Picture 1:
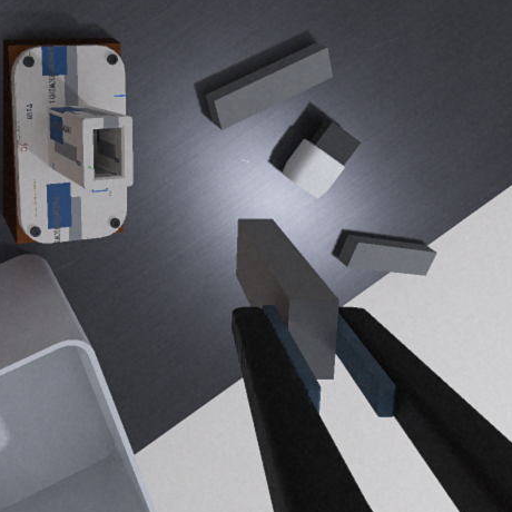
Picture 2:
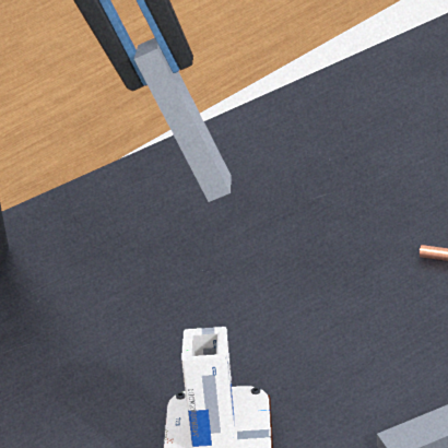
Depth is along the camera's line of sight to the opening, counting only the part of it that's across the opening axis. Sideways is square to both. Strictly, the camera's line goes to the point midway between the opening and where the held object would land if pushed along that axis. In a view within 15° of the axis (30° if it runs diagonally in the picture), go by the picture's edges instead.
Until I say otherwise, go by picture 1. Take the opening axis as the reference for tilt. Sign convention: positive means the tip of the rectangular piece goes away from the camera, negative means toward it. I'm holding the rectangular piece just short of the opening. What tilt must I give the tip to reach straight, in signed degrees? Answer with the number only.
-18

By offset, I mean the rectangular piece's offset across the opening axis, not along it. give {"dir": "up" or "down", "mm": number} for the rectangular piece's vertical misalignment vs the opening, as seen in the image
{"dir": "down", "mm": 7.0}

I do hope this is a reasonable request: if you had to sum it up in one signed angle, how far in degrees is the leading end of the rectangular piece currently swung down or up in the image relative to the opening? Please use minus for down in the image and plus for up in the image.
+9°

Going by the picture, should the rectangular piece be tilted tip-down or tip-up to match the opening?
tip-down

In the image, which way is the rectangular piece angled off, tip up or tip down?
Tip up

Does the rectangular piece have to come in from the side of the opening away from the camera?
Yes
